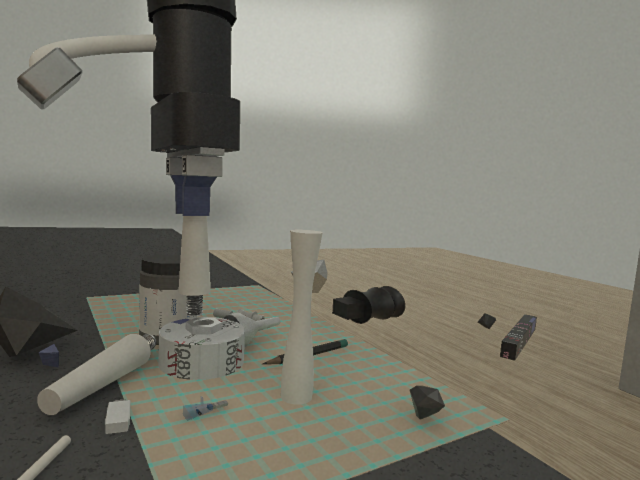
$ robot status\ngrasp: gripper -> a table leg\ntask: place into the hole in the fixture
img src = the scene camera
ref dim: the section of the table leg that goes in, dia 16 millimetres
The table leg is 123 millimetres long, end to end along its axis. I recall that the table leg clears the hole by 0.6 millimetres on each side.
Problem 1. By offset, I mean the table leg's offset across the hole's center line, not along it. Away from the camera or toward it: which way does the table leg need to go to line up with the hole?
toward
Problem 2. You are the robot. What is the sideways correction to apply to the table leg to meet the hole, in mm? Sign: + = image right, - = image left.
+9 mm
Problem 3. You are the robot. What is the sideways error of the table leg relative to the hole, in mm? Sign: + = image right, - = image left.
-9 mm
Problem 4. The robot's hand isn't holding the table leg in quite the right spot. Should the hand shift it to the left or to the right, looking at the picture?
It should shift it to the right.
